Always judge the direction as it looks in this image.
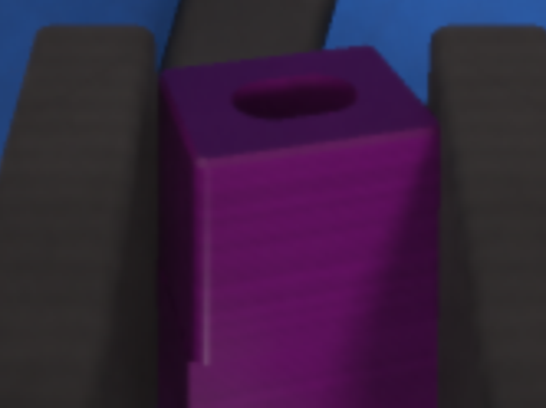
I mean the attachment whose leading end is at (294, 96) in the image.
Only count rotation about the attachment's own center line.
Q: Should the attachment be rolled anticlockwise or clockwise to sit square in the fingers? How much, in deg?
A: Clockwise, 17°
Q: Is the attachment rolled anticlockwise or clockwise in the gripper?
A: Anticlockwise
